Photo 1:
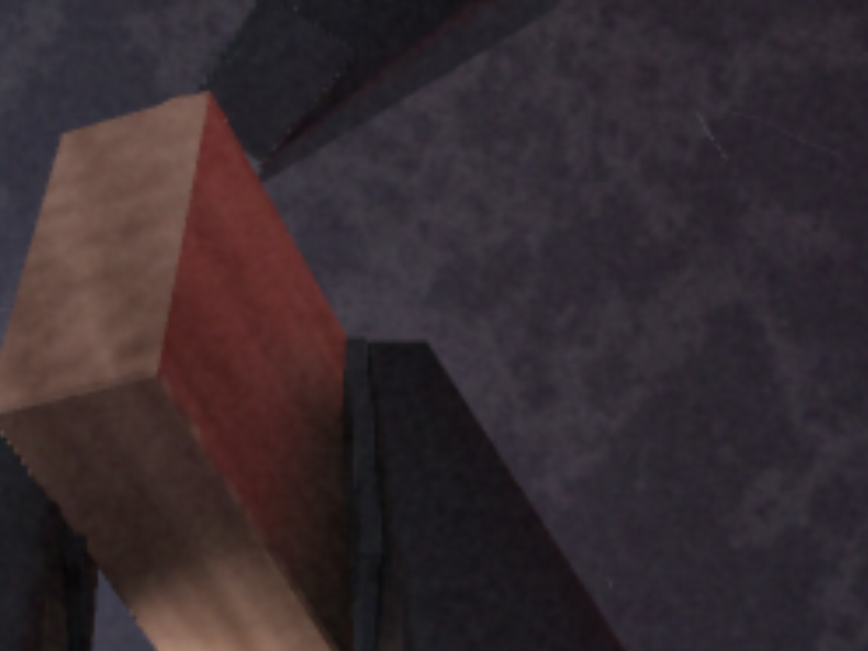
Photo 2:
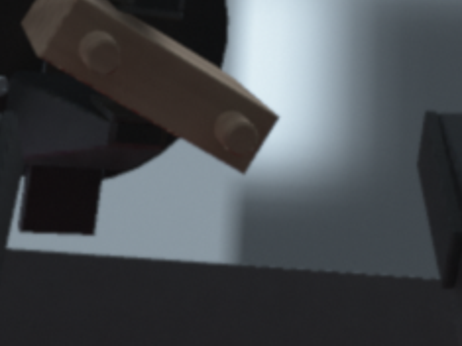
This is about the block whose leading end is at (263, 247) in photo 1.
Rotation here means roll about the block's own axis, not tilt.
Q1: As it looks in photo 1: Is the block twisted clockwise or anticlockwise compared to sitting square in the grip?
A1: Anticlockwise
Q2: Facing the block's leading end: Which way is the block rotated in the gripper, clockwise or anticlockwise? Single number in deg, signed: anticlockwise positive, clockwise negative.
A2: -24
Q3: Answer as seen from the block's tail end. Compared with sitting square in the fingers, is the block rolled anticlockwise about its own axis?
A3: Yes
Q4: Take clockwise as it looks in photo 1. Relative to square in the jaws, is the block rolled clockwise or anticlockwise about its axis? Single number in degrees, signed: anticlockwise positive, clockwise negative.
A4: +24
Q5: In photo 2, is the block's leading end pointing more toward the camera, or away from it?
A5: Toward
